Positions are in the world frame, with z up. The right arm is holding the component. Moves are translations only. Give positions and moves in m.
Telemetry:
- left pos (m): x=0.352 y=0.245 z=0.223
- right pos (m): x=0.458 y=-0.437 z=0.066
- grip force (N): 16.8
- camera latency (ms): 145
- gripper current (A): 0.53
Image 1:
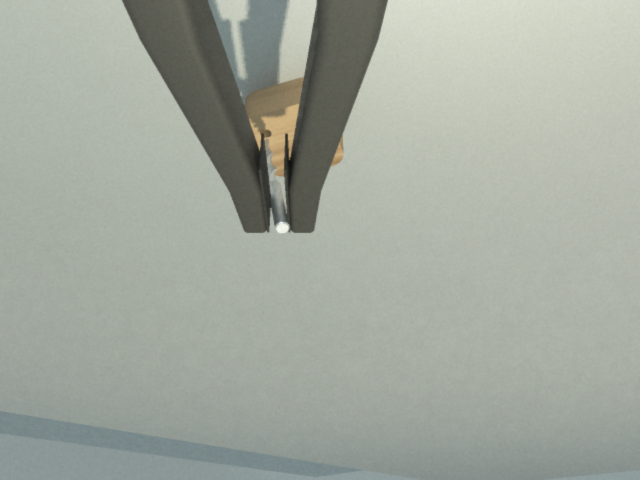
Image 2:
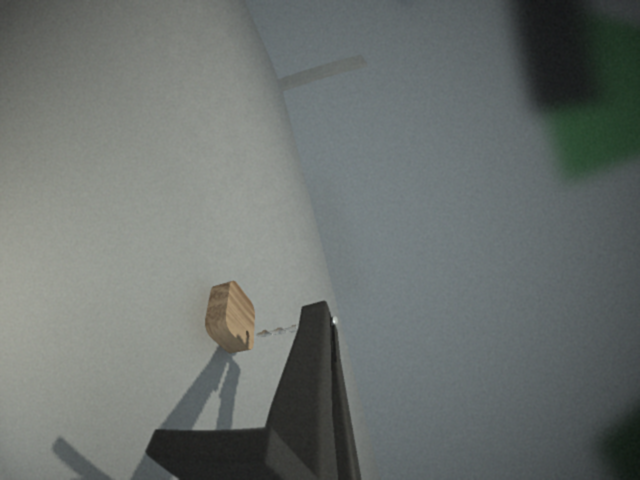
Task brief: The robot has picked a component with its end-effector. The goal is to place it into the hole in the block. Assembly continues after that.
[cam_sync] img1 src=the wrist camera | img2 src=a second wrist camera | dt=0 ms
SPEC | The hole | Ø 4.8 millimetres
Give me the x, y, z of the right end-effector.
x=0.458 y=-0.437 z=0.066
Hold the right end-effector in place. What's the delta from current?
x=0.000 y=0.000 z=0.000
